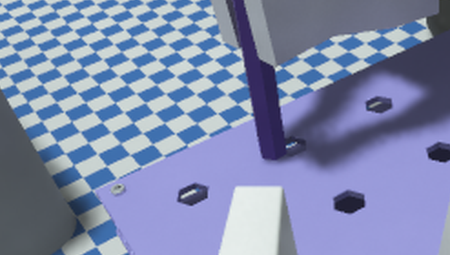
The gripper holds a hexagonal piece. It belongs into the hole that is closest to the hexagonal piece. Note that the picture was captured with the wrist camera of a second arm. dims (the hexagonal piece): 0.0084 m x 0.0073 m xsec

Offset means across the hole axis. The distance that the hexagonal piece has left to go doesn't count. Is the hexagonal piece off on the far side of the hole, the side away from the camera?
No

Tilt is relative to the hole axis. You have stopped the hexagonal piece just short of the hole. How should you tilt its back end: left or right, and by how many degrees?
Left, 3°

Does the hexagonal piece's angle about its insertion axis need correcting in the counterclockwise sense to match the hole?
No.

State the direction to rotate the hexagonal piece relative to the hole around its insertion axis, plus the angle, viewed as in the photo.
clockwise, 11°

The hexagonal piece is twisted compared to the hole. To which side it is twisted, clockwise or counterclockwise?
Counterclockwise

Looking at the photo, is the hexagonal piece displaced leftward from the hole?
Yes

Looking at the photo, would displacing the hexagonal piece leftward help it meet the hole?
No

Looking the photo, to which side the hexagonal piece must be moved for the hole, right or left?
Right
